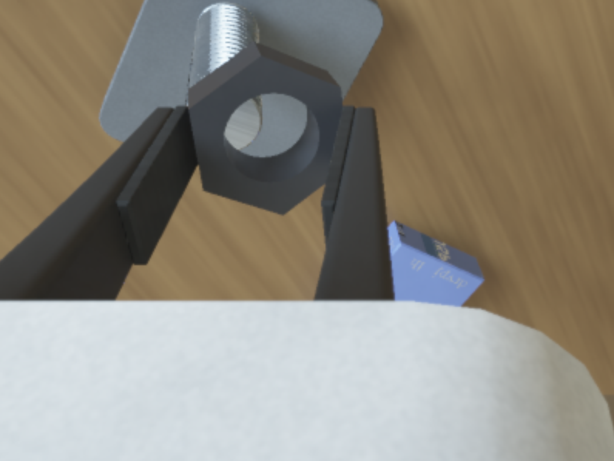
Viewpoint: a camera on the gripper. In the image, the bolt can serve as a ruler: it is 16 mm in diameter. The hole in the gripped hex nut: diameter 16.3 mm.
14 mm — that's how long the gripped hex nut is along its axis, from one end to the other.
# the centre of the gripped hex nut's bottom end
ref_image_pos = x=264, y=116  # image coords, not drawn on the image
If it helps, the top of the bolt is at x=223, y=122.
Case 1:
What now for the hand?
Tilt the gripped hex nut's rear end 4 degrees left and 13 degrees farther from the camera, pivoting on its leading end. Move the gripped hex nut 8 mm left and 7 mm farther from the camera. Then slide it straight on.
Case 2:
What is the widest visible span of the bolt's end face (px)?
74 px
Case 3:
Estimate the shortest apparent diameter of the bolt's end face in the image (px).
61 px
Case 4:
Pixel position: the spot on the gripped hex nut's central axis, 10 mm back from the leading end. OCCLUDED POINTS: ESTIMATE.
x=270, y=132
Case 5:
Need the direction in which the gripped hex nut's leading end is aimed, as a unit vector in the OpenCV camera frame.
[-0.32, -0.29, 0.90]
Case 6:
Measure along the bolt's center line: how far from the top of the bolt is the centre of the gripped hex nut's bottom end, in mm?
9 mm
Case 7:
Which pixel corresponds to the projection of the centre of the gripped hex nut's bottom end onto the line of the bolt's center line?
x=222, y=146
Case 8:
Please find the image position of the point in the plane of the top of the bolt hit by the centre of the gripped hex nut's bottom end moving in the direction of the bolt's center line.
x=263, y=93
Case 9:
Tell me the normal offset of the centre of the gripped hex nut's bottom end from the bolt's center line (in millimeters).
10 mm
